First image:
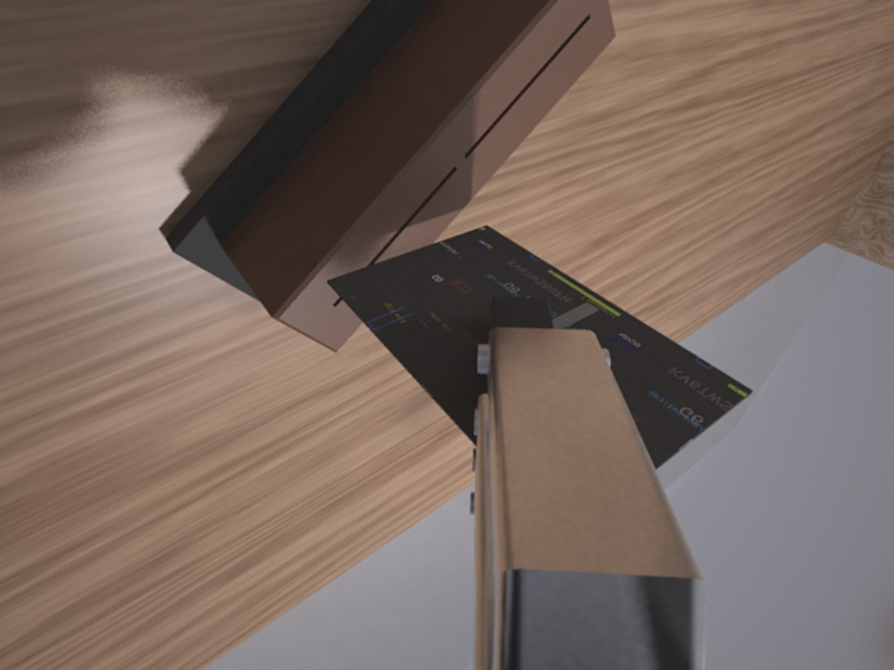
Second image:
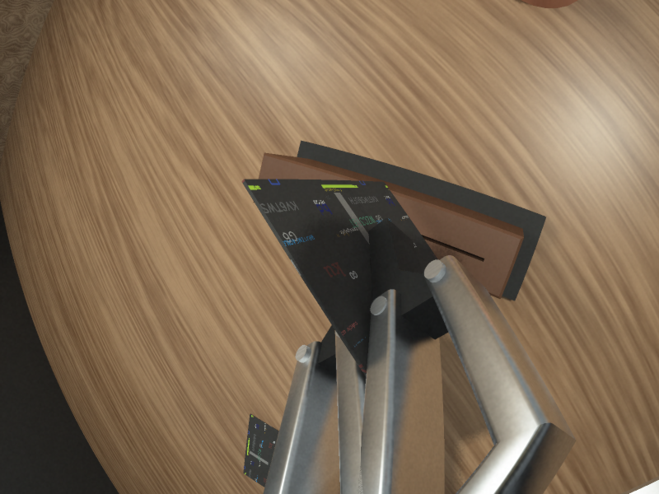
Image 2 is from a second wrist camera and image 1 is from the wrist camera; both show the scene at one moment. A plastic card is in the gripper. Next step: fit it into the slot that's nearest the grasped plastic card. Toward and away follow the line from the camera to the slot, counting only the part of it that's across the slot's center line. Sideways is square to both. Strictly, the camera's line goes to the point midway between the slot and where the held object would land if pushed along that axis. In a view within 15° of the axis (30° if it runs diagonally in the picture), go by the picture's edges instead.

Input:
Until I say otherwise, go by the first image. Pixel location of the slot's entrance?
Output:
[394, 237]
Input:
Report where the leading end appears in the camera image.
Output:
[413, 251]
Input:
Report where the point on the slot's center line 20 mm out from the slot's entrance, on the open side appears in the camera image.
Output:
[433, 268]
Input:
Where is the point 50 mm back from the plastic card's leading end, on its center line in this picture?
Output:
[532, 346]
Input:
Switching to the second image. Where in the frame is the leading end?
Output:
[420, 235]
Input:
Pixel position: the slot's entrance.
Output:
[424, 237]
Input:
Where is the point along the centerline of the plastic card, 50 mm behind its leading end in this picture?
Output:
[374, 255]
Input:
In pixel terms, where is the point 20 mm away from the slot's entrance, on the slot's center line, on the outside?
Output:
[411, 242]
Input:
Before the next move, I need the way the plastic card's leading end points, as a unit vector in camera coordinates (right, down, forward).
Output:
[0.49, -0.16, 0.86]
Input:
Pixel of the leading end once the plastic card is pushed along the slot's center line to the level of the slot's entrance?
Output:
[425, 233]
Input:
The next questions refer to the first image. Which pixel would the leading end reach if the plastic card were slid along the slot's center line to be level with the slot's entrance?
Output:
[398, 239]
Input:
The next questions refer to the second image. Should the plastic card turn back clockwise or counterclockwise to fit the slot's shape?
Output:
counterclockwise
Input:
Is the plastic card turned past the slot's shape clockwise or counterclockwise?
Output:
clockwise
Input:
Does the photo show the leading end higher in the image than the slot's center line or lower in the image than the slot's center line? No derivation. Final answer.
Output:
Higher
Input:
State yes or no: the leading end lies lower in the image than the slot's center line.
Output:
No
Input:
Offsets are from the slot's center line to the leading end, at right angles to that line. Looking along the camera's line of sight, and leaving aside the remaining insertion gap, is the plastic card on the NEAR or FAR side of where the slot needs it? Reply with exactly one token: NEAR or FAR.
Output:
NEAR
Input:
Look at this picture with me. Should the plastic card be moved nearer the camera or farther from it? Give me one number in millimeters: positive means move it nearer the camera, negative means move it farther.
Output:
-0.9 mm
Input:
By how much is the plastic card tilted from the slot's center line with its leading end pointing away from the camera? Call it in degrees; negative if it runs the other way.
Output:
-1
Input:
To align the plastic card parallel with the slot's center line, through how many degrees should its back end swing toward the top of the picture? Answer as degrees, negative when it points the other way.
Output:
1
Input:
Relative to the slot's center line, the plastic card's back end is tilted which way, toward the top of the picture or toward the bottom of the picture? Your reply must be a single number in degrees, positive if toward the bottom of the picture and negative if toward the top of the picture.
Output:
1
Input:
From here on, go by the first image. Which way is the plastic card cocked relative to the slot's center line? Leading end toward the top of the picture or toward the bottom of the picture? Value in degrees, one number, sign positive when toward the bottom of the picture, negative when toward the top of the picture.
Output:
0
